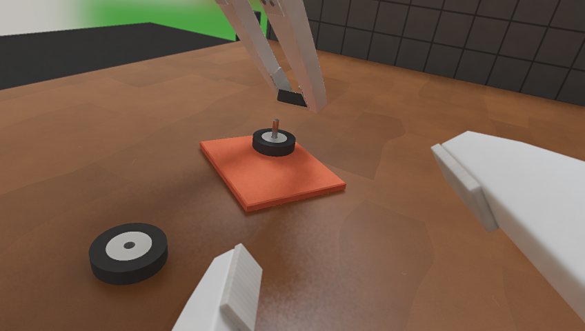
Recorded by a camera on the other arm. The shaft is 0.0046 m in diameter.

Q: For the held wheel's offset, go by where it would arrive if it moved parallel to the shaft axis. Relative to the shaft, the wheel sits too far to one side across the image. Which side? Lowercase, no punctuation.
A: right
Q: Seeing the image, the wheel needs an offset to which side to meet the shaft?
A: The left
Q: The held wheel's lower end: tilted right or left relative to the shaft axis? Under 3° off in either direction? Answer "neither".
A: left
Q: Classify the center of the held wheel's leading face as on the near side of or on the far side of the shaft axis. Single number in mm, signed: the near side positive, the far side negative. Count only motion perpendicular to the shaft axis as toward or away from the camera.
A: -12.6
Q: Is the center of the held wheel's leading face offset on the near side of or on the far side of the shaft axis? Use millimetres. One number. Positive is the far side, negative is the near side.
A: +12.6
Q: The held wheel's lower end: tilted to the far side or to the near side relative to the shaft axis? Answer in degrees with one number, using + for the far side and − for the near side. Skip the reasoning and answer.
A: -17
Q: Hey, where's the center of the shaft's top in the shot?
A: (276, 119)
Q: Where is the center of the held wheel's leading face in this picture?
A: (297, 104)
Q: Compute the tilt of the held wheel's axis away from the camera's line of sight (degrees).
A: 88
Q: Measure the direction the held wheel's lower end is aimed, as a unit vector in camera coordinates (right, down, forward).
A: [-0.20, 0.96, 0.20]
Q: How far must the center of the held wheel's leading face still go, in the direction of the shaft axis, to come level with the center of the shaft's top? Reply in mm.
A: 10.2 mm
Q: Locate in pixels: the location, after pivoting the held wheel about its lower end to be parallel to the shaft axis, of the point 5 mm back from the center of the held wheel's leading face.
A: (298, 98)
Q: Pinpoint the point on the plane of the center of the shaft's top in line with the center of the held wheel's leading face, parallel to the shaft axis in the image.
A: (296, 116)
